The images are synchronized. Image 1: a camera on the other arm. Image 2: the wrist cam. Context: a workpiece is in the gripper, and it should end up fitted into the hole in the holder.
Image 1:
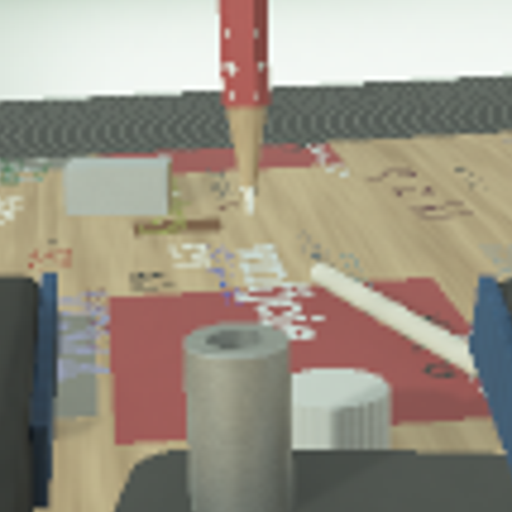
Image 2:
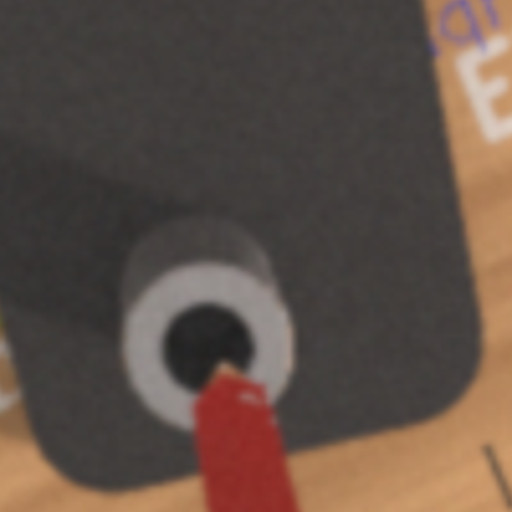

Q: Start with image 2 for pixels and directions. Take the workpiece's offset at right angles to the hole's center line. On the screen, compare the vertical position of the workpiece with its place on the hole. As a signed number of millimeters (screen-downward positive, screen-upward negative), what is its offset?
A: -3.5 mm
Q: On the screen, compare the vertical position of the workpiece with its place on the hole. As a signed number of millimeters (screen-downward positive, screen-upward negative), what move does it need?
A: +3.5 mm
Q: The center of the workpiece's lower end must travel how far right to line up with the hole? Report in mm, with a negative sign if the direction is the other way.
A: -0.6
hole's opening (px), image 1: (236, 338)
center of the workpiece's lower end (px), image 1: (250, 213)
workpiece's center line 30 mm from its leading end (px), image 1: (243, 36)
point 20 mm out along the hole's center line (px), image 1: (232, 227)
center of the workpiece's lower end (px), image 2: (223, 367)
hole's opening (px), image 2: (208, 349)
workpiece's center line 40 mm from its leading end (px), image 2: (247, 481)
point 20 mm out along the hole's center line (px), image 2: (216, 394)
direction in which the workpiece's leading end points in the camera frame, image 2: [-0.07, -0.40, 0.92]
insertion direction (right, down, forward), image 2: [-0.07, -0.40, 0.92]
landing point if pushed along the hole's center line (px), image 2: (213, 317)
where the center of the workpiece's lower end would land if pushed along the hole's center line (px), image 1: (254, 341)
